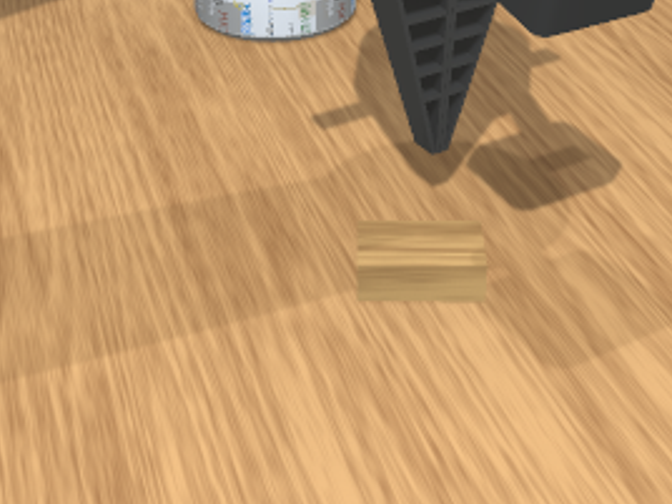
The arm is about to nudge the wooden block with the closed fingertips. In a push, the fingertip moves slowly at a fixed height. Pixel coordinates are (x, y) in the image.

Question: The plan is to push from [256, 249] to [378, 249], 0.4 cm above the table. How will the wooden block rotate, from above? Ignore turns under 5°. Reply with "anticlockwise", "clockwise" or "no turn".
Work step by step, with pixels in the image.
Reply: In the image, it goes mostly right.
The center of mass is at [419, 260]. Projected to the push's height, it's at [419, 268].
The push's line passes above the center of mass.
Pushing right, above the center of mass, turns it clockwise.
Answer: clockwise
